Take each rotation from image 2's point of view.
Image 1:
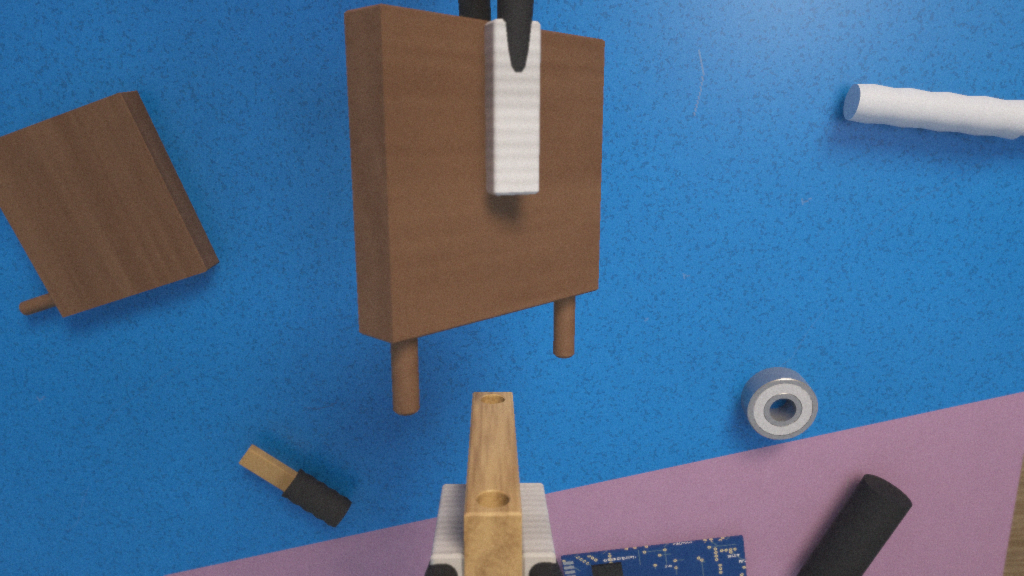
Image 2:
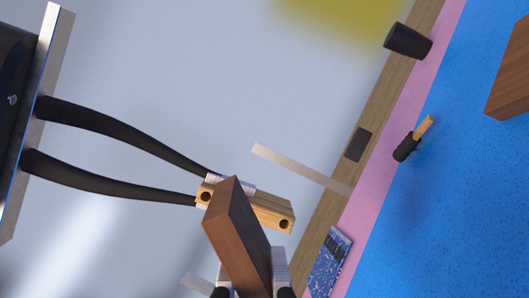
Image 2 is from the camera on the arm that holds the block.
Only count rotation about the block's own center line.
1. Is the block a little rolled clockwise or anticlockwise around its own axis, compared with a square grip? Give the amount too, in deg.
Anticlockwise, 26°
